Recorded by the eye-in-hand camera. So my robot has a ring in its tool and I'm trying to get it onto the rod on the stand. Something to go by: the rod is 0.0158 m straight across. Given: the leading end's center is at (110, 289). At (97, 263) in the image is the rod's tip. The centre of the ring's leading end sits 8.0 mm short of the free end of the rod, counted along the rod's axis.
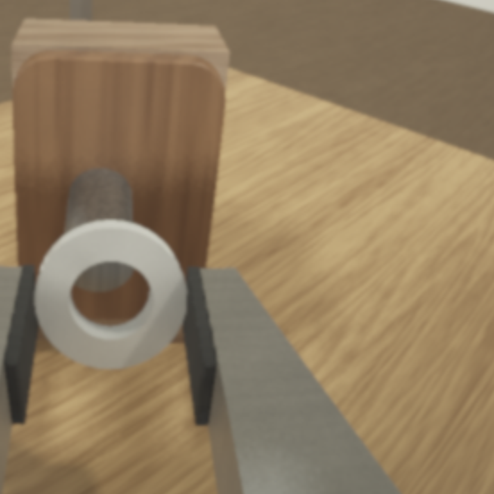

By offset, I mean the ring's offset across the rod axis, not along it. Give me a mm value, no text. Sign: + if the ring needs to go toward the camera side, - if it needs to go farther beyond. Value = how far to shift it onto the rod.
0.9
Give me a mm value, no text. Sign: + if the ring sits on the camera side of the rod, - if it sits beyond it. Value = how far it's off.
-0.9
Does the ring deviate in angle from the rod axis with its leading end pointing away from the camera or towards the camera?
Away
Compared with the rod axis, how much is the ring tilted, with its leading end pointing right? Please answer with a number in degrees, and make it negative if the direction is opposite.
-1
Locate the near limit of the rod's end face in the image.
(98, 232)
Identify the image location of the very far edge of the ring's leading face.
(109, 354)
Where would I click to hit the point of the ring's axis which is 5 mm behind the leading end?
(110, 297)
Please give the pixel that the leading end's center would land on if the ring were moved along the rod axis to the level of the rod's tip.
(110, 266)
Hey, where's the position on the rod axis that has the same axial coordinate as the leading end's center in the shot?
(97, 285)
